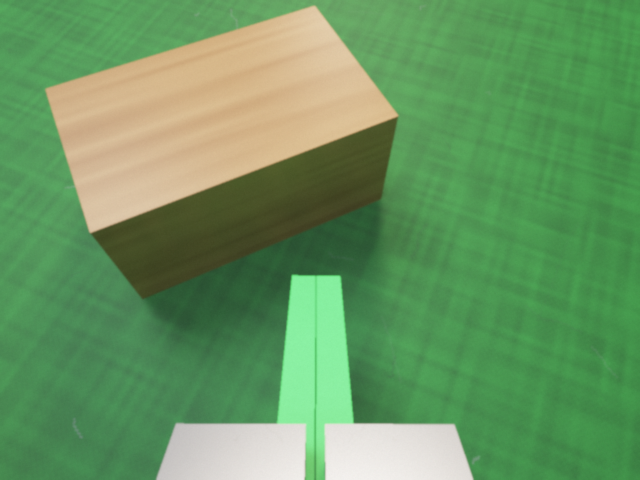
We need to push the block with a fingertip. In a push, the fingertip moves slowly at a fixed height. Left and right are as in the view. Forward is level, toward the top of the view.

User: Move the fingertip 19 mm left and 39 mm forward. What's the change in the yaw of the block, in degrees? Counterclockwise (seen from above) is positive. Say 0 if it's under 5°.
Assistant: 0
